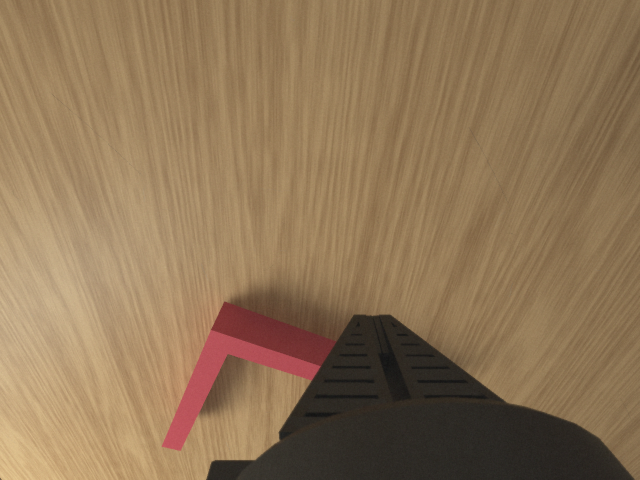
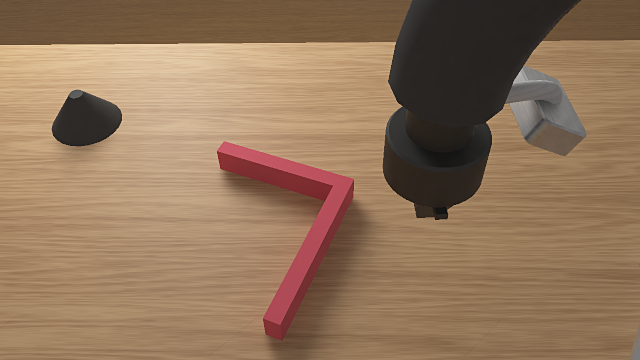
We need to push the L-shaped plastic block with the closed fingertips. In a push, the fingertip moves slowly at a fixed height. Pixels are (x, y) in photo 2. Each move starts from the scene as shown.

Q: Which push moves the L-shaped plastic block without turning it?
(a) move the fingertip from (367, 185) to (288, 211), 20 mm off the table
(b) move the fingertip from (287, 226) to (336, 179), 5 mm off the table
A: (b)

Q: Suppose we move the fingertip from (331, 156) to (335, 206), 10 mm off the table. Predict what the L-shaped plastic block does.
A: It slides, and turns clockwise by about 15° (seen from above).

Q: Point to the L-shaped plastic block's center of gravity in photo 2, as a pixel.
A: (296, 214)

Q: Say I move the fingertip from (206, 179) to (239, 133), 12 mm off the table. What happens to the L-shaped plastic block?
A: It slides, and turns clockwise by about 20° (seen from above).

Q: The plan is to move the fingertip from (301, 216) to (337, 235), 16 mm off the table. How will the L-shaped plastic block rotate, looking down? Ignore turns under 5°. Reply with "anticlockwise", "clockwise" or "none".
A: none

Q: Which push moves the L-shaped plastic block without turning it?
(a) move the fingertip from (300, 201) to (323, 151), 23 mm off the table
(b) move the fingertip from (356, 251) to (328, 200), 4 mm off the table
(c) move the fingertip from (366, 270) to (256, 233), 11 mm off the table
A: (a)
